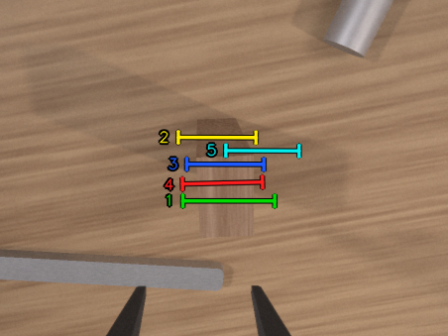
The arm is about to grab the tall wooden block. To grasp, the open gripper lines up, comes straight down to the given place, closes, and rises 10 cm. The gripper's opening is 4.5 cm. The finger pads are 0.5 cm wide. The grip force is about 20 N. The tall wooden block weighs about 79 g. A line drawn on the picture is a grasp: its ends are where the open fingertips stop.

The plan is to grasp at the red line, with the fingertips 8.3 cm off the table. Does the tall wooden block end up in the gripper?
Yes
